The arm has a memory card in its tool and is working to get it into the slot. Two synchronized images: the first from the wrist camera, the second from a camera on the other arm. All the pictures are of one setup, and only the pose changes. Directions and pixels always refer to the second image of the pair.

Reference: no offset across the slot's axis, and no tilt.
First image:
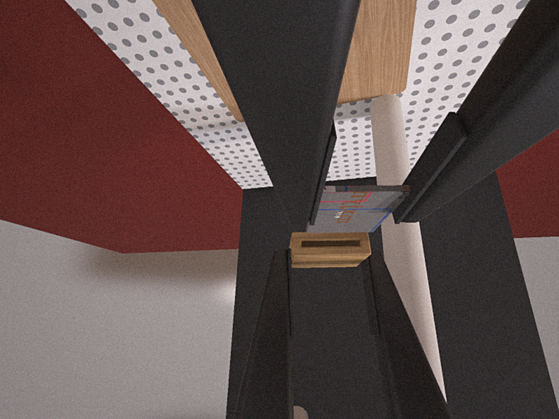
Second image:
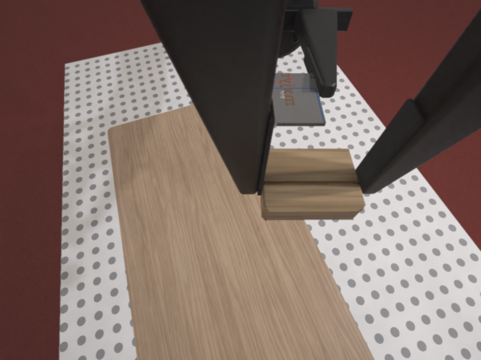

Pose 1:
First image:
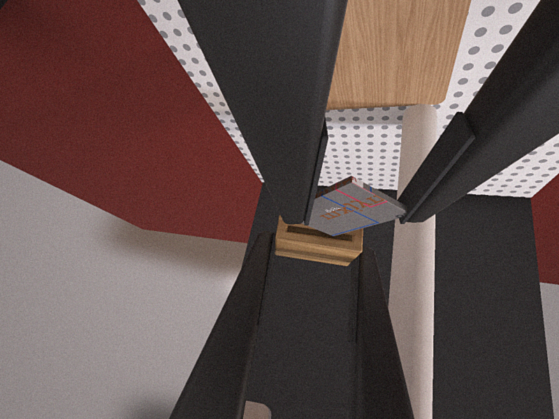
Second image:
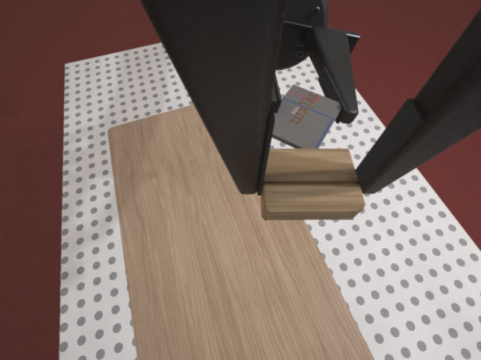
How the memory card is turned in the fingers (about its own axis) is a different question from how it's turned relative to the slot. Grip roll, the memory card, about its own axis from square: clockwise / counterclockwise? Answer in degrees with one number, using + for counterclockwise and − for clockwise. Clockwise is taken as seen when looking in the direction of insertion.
-12
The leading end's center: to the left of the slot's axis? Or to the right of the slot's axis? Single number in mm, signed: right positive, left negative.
-5
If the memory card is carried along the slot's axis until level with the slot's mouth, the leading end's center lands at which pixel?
(287, 156)
